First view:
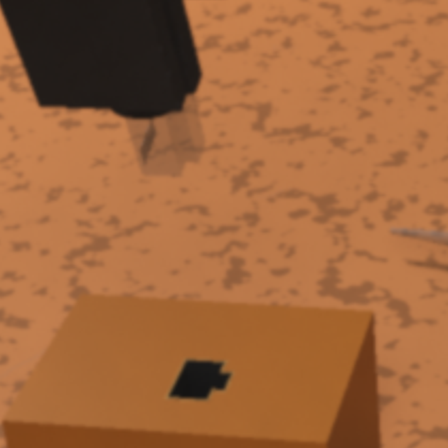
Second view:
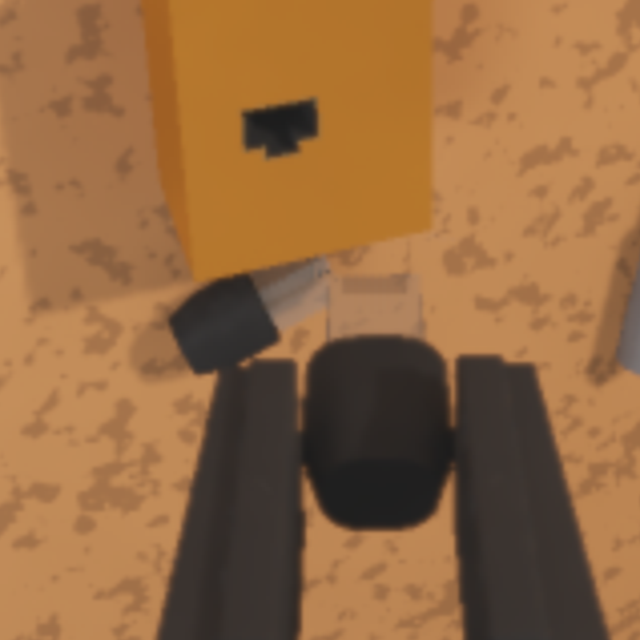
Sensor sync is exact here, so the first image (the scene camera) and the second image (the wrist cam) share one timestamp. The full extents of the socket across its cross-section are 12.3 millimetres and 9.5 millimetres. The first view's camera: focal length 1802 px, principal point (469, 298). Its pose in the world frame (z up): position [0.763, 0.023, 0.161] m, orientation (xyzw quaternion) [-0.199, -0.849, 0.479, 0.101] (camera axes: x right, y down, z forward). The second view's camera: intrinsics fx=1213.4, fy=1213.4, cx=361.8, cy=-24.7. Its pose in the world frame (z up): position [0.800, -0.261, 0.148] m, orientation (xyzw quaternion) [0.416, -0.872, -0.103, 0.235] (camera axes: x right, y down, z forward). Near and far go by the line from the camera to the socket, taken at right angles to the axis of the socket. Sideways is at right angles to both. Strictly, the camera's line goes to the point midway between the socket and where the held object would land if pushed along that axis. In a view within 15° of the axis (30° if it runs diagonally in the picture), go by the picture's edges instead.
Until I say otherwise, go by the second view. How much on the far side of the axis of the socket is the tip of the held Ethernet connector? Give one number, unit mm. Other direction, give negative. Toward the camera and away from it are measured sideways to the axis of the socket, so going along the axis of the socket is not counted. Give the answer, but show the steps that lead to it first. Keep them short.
The second view: tip at (374, 295), socket at (280, 124)
The first view: tip at (170, 151), socket at (196, 379)
Let g be the gap along the axis, d the offset away from the second view's camera, and s the offset to the right in the second view
s ≈ 0.0 mm
In the second view it looks 24.9 mm out along the axis: 0.55 g + 0.84 d = 24.9
In the first view it looks 37.7 mm out along the axis: 0.84 g + 0.03 d + 0.55 s = 37.7
Solving: g = 44.9 mm, d = 0.3 mm
So: 0.3
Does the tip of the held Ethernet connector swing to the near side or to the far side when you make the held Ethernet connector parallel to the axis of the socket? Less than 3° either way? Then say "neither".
near side
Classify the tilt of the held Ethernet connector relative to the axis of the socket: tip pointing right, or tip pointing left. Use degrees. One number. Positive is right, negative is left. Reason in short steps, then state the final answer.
Tip at (374, 295)
30 mm back along its center line: (378, 475)
If it were straight, that would be at (468, 464)
The difference has a component of 84.2 px left
At about 9.55 px/mm, that's 84.2 / 9.55 = 8.8 mm
Its back end leans asin(8.8 / 30) = 17° that way, so its tip points right
So: 17
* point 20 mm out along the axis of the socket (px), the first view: (185, 282)
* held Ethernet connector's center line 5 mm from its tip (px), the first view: (164, 129)
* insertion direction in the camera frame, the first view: [0.02, 0.85, 0.52]
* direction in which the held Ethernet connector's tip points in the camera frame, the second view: [0.00, -0.39, 0.92]
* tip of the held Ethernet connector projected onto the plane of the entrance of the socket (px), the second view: (280, 125)
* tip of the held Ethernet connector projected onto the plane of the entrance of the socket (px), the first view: (197, 379)
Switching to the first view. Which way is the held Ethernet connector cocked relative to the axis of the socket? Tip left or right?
right
